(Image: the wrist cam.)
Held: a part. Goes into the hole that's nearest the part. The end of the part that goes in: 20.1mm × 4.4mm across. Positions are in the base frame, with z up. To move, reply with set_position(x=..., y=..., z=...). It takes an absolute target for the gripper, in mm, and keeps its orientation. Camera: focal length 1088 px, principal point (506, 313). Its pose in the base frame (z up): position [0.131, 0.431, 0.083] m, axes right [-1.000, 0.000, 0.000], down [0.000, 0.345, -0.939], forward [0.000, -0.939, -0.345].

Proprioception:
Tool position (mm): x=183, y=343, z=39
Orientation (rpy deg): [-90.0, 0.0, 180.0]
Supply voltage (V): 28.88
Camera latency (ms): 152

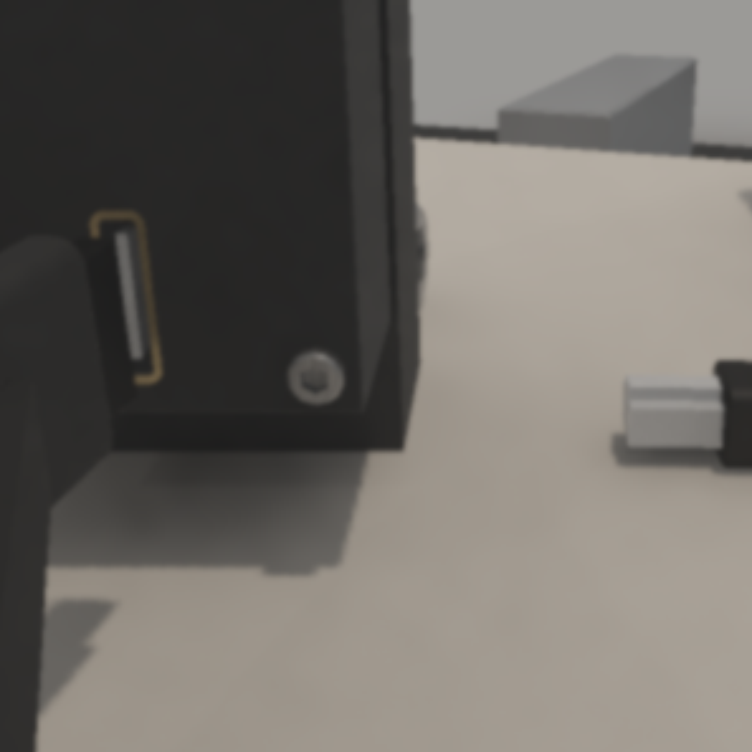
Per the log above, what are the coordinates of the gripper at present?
x=183, y=343, z=39
